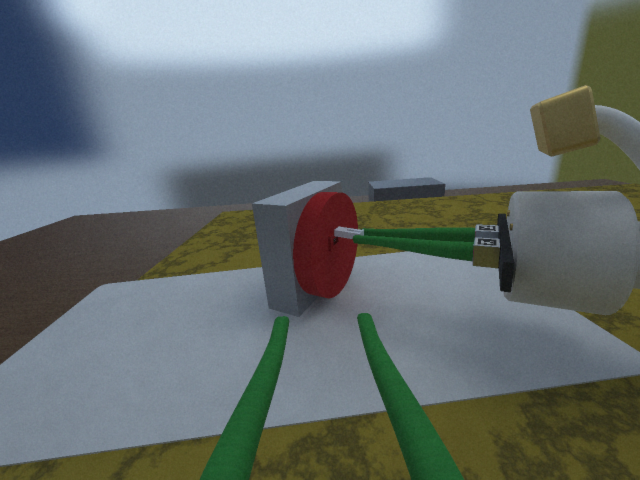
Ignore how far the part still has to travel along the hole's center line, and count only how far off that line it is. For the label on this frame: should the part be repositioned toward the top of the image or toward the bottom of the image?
Bottom
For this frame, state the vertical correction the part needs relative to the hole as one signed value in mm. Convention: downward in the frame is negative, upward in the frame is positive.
-9.5 mm
